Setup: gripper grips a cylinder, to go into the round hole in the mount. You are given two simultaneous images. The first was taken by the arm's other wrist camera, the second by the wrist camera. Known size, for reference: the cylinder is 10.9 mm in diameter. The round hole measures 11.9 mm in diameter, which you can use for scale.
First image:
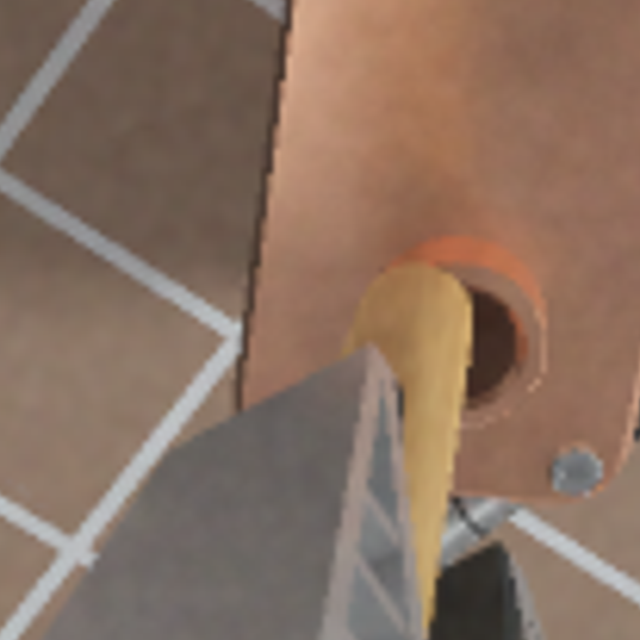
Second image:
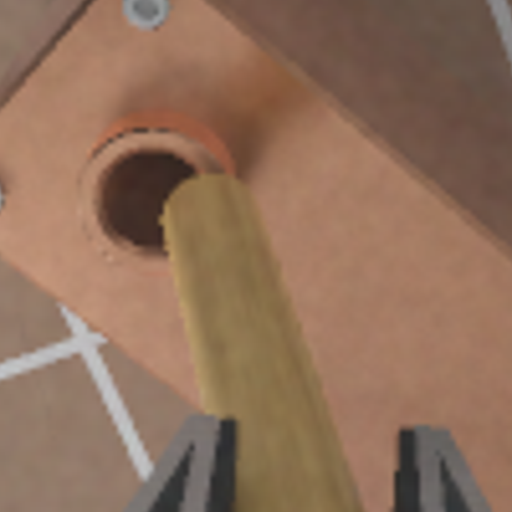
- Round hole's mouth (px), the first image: (457, 348)

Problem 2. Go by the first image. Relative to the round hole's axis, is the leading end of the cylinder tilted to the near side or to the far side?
Far side

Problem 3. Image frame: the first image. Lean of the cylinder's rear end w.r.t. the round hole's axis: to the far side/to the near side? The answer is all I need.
Near side
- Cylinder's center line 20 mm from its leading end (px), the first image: (402, 372)
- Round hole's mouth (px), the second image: (154, 203)
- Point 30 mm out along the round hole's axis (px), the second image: (123, 305)
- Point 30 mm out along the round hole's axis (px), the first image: (462, 496)
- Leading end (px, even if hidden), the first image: (416, 316)
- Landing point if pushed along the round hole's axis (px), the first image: (416, 297)

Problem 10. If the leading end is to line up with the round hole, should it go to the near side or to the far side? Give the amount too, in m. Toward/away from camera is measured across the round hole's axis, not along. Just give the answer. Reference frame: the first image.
Far side, 0.0054 m

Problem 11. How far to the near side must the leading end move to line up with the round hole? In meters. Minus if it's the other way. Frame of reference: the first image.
-0.0054
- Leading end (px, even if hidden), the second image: (210, 213)
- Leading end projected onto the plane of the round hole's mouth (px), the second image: (213, 200)

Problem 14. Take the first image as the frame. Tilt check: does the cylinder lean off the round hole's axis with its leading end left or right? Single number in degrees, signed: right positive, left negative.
3.1

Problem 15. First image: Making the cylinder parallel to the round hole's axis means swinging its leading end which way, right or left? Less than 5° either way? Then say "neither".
neither

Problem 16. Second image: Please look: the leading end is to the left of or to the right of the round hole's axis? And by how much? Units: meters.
Right, 0.0063 m

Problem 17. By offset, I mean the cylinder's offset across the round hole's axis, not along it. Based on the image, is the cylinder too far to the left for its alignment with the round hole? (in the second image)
No

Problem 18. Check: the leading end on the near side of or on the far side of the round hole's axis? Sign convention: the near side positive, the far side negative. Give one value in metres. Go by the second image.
0.0021
